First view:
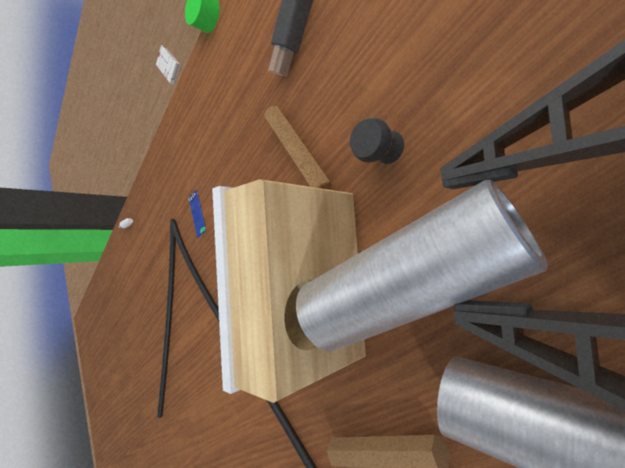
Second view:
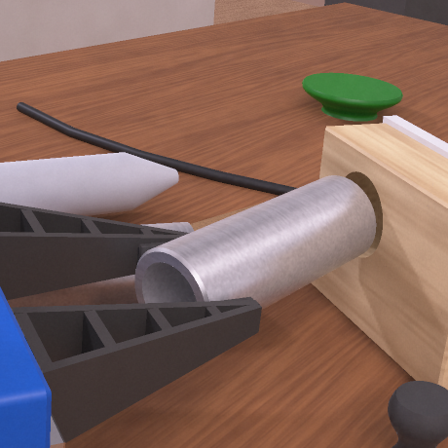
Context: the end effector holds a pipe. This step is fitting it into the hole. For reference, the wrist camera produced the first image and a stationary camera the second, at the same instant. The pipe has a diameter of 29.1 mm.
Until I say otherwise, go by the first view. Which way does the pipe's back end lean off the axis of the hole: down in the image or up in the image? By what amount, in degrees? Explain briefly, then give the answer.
Tip at [322, 315]
50 mm back along its center line: [428, 264]
If it were straight, that would be at [444, 327]
The difference has a component of 61.9 px up in the image
At about 3.17 px/mm, that's 61.9 / 3.17 = 19.5 mm
Its back end leans asin(19.5 / 50) = 23° that way, so its tip points down in the image
Final answer: up, 23°
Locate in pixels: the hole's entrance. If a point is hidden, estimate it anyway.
[309, 314]
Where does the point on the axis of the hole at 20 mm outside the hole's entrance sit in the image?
[347, 318]
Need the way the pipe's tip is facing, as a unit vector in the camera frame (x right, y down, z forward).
[-0.67, 0.47, 0.57]
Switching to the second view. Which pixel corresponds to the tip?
[340, 217]
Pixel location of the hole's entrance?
[358, 214]
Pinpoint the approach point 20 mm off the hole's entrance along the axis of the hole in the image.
[307, 220]
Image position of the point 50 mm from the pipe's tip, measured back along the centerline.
[240, 265]
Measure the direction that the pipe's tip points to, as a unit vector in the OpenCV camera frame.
[0.58, -0.30, 0.76]
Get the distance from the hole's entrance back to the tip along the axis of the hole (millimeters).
7.4 mm
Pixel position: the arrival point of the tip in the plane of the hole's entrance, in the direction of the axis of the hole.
[358, 214]
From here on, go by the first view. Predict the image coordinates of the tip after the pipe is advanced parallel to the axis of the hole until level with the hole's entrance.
[309, 313]
